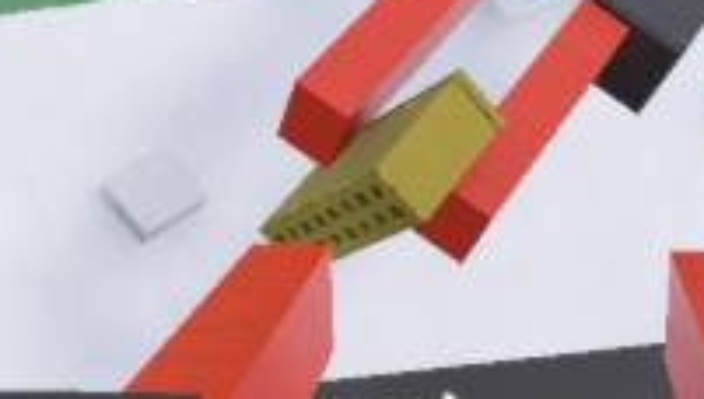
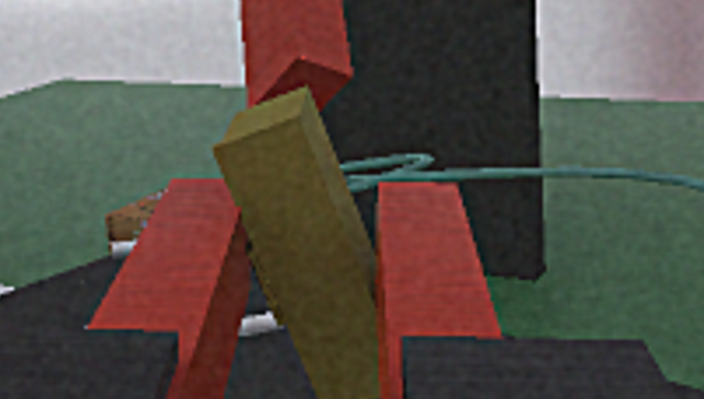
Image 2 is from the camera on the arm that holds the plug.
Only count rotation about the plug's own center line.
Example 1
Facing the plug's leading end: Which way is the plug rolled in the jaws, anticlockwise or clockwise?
Clockwise
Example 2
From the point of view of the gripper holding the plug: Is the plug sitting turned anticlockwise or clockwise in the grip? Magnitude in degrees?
Anticlockwise, 22°
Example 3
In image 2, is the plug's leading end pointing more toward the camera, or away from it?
Away
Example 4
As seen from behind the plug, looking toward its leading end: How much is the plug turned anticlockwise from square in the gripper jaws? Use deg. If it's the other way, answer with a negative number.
22
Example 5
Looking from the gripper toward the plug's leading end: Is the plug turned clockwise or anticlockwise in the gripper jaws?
Anticlockwise
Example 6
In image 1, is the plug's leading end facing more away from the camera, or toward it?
Toward
